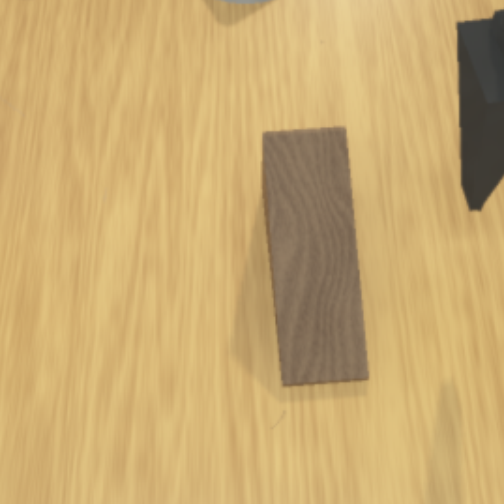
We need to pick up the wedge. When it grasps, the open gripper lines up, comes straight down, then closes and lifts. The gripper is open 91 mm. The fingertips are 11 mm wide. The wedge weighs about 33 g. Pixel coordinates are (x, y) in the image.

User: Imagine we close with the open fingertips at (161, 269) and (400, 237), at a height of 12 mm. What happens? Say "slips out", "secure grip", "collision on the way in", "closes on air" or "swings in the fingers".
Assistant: secure grip
